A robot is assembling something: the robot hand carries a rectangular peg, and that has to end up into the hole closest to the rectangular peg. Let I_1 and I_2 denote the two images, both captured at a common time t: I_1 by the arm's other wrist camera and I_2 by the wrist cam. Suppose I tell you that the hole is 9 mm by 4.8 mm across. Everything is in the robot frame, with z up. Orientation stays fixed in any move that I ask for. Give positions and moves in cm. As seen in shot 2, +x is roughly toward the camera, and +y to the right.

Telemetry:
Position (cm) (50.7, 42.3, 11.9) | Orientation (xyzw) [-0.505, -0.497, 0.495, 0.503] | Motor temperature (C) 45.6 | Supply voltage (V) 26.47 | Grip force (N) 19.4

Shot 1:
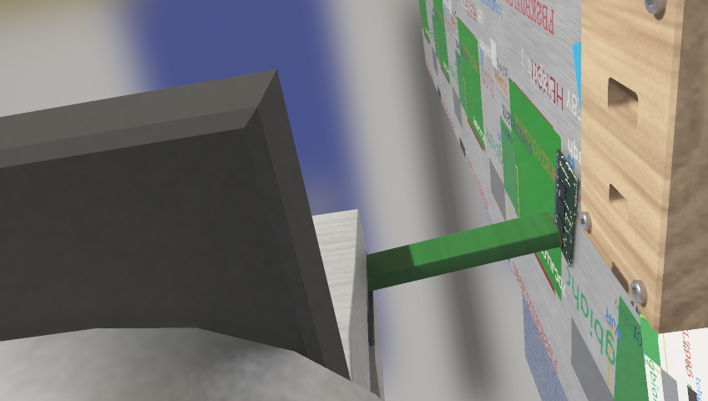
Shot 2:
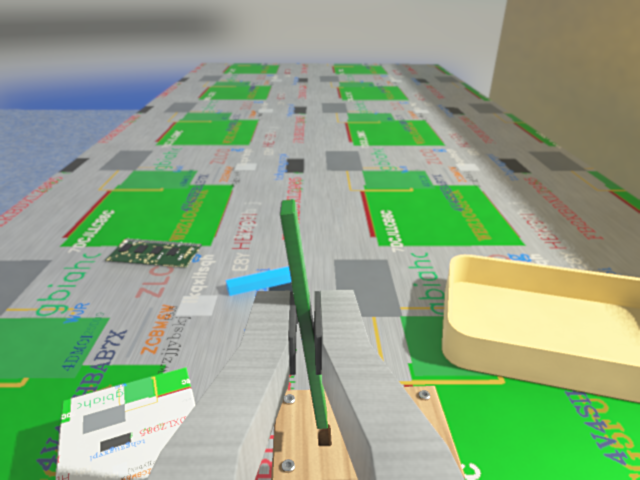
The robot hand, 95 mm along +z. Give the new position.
(50.7, 42.3, 21.4)
